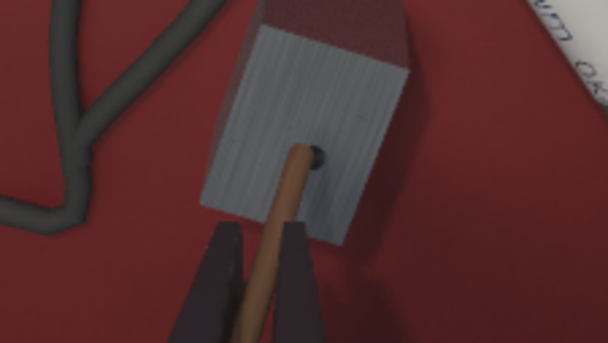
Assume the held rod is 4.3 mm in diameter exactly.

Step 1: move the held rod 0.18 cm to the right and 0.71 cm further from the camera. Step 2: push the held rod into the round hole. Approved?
No. Swing the held rod's rear end 8° to the right and 6° nearer to the camera, pivoting on its tip. Then make that move, and guide it straight in.

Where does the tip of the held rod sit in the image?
(301, 154)

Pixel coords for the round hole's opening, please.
(311, 157)

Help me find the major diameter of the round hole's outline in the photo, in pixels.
29 px

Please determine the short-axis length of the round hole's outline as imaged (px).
25 px

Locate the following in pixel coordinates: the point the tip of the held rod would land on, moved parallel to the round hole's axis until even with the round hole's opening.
(303, 121)
